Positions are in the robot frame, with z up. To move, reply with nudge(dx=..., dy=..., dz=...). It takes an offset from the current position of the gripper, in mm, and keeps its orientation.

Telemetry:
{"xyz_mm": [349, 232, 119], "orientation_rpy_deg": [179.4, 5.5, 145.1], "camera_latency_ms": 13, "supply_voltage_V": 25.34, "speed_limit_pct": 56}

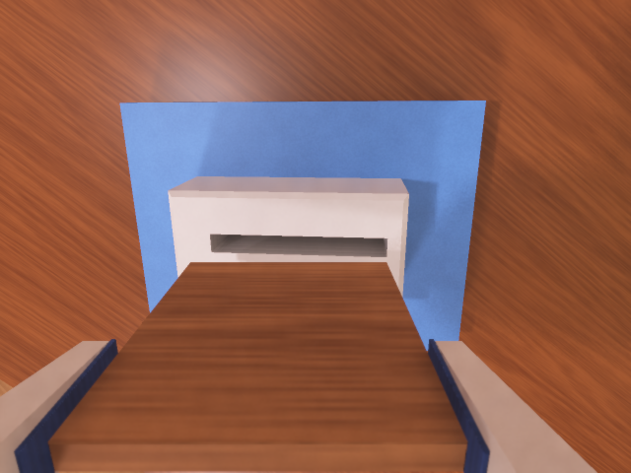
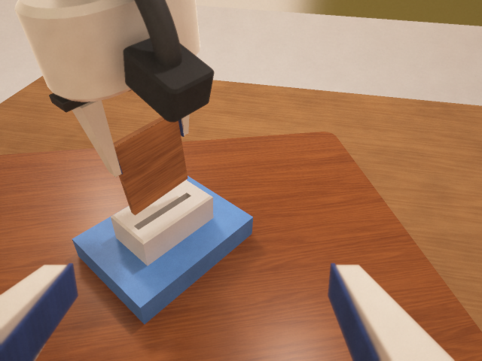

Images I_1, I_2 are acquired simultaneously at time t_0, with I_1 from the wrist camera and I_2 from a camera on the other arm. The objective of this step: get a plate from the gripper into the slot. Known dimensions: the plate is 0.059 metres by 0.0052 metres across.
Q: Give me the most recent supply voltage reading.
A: 25.34 V
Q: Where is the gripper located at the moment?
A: [349, 232, 119]
